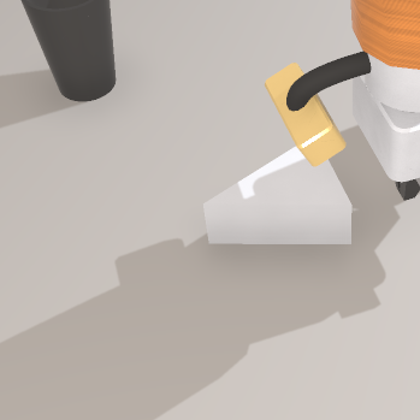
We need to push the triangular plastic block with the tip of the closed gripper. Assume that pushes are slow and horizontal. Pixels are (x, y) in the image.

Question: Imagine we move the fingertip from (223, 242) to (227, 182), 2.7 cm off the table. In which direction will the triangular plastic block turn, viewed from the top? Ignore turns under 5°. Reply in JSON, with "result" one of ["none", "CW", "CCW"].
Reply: {"result": "CW"}
